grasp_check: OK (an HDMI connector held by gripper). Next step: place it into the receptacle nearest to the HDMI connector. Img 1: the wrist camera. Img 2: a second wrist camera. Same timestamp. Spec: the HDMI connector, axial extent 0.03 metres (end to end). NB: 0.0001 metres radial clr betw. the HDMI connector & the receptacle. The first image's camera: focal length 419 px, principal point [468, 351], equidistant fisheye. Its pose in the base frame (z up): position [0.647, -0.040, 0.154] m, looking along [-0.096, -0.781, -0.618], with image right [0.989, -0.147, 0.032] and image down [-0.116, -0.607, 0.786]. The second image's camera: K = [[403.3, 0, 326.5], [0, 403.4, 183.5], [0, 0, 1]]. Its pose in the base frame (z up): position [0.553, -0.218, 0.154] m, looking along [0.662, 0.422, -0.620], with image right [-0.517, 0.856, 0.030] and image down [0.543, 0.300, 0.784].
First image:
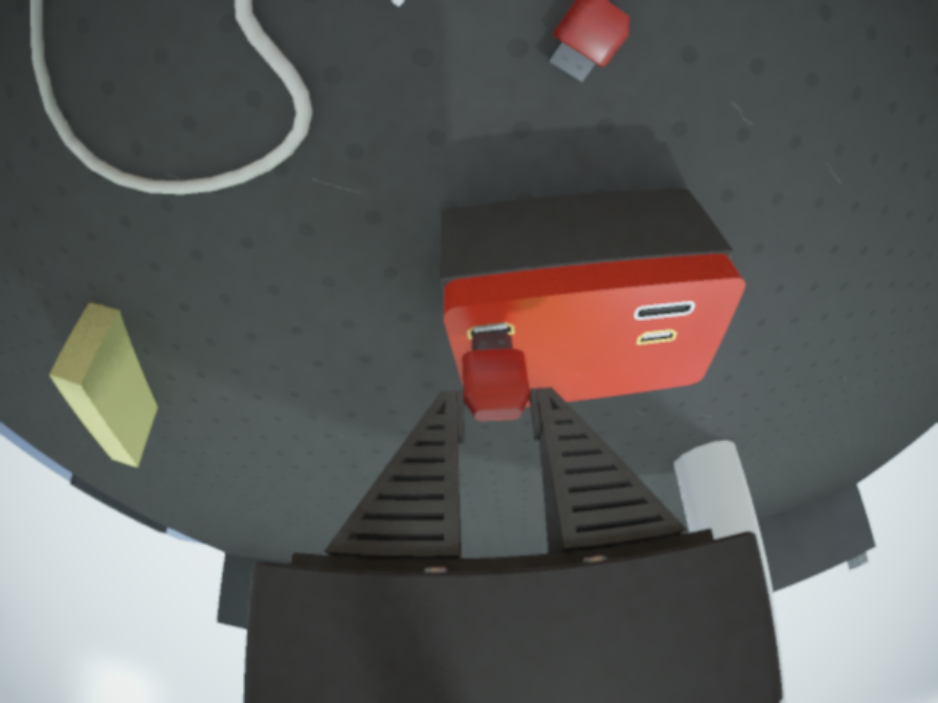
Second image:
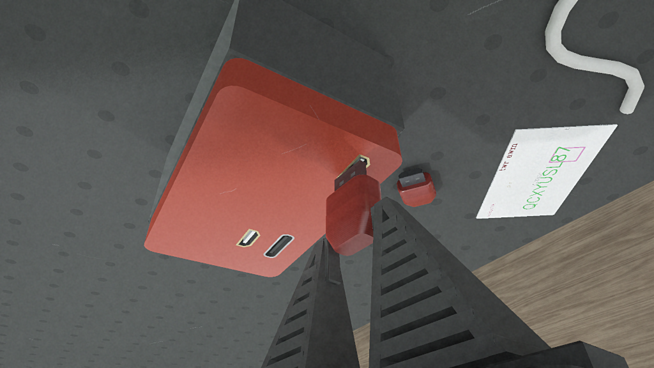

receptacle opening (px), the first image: [490, 330]
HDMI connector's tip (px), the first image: [491, 336]
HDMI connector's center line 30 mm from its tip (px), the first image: [498, 414]
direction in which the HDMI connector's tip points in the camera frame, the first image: [-0.04, -0.81, 0.58]
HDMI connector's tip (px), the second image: [351, 172]
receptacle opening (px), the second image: [354, 170]
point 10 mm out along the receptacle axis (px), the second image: [356, 191]
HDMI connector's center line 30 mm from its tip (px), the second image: [354, 244]
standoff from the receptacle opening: 0.0016 m
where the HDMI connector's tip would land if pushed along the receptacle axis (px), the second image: [351, 168]
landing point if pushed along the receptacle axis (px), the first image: [490, 332]
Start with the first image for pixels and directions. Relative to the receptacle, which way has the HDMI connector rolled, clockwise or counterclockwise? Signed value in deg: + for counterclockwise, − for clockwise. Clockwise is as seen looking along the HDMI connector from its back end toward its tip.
-8
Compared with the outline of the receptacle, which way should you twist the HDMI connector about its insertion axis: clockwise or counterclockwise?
Twist it counterclockwise.
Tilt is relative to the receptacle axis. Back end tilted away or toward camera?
away
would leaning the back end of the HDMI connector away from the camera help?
no
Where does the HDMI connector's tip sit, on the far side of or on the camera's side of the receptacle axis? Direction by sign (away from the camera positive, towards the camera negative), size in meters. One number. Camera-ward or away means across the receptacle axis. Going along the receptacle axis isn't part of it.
0.0013
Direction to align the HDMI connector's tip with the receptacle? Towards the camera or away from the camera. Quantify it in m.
towards, 0.0013 m
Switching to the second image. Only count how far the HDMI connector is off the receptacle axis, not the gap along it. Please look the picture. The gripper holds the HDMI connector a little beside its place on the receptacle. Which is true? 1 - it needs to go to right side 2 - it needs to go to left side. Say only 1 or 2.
1
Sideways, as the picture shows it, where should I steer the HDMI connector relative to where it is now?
Further right
